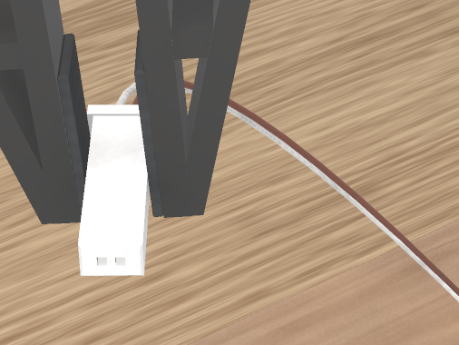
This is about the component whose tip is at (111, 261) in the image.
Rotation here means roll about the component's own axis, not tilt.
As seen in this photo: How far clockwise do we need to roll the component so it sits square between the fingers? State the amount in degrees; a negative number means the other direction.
-4
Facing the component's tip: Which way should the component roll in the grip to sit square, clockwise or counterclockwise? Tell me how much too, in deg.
counterclockwise, 4 degrees
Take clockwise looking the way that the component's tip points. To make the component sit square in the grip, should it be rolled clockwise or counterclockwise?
clockwise
